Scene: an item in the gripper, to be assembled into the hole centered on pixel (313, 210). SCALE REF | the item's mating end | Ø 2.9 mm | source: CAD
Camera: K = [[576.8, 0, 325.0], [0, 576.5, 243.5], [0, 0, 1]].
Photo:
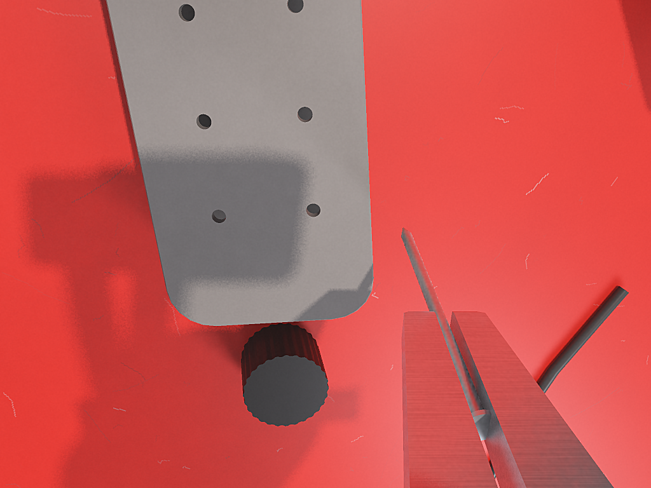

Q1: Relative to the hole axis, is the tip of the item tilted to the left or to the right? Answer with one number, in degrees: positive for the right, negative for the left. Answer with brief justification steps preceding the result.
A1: Tip at [403, 227]
50 mm back along its center line: [450, 347]
If it were straight, that would be at [432, 324]
The difference has a component of 17.6 px to the right
At about 5.12 px/mm, that's 17.6 / 5.12 = 3.4 mm
Its rear end leans asin(3.4 / 50) = 4° that way, so its tip points to the left
=> -4
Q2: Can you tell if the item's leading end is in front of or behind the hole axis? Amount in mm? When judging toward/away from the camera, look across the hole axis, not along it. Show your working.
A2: Tip at [403, 227], hole at [313, 210]
Gap along the axis ≈ 1.2 mm
Pushed straight in, it lands at [402, 226]
Its miss has a component of 26.2 px away from the viewer
Scale that way ≈ 3.39 px/mm
Offset = 26.2 / 3.39 = 7.7 mm
=> behind, 7.7 mm
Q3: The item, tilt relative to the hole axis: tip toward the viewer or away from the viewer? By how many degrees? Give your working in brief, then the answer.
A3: Tip at [403, 227]
50 mm back along its center line: [450, 347]
If it were straight, that would be at [432, 324]
The difference has a component of 26.6 px away from the viewer
At about 4.29 px/mm, that's 26.6 / 4.29 = 6.2 mm
Its rear end leans asin(6.2 / 50) = 7° that way, so its tip points toward the viewer
=> toward, 7 degrees
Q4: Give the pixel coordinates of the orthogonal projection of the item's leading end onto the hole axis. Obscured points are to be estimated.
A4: [313, 211]
